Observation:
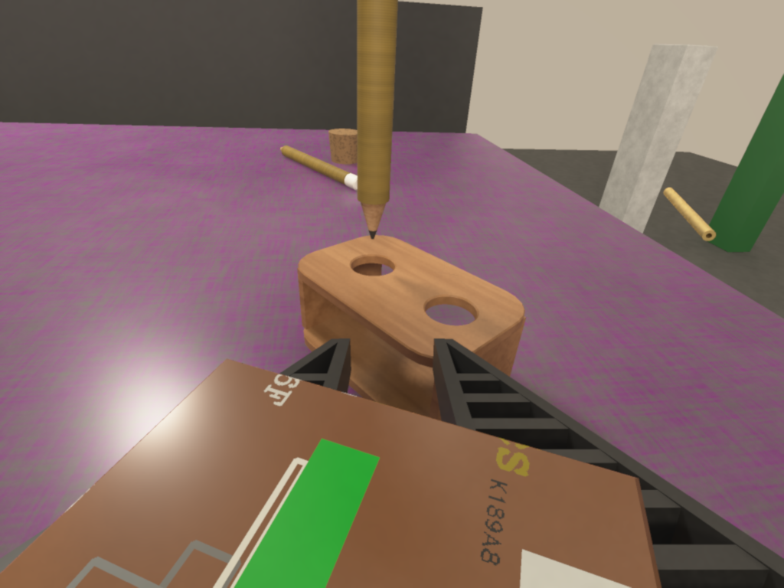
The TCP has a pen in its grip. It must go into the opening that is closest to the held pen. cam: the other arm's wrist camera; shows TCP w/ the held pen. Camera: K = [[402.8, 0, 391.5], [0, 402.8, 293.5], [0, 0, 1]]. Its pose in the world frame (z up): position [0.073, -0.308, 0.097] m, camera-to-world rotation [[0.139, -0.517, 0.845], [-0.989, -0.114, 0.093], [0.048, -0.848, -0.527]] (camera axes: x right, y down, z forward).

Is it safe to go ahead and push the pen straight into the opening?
Yes. It's lined up and straight, so guide it straight in.
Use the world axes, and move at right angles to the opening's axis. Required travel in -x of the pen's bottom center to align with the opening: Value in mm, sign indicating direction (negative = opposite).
-0.3
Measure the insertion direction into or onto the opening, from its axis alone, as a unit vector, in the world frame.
[0.00, 0.00, -1.00]
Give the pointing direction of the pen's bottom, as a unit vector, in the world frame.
[0.00, 0.00, -1.00]
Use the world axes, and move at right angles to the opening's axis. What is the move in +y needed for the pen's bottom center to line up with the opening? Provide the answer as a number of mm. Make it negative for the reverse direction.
-0.3
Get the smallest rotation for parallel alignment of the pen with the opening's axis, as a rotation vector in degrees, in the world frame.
[0, 0, 0]
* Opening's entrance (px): (373, 264)
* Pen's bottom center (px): (372, 238)
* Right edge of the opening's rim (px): (395, 265)
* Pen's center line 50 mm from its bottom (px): (376, 66)
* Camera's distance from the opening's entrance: 14.0 cm
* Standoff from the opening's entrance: 9.9 mm
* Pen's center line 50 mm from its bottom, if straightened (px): (376, 66)
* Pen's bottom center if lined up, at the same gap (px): (373, 238)
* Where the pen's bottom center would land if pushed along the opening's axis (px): (371, 264)
